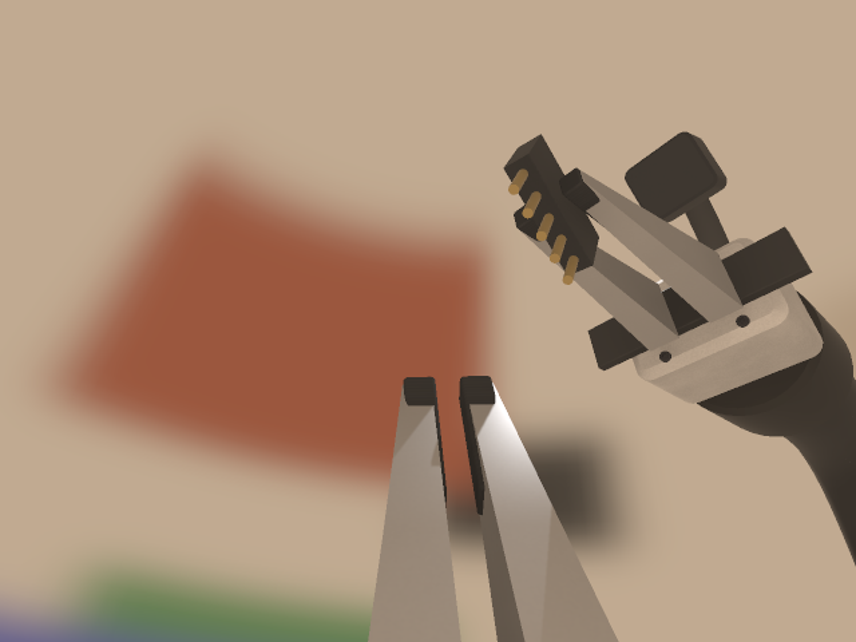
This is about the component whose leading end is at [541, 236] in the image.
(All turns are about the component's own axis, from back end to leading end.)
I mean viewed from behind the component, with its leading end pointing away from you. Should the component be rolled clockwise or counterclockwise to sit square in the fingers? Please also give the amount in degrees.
clockwise, 8°
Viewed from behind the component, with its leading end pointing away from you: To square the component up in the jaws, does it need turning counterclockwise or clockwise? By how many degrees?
clockwise, 8°
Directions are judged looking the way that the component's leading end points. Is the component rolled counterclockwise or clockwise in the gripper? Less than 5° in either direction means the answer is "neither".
counterclockwise
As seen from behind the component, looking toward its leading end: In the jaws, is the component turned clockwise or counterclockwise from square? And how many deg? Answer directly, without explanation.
counterclockwise, 8°
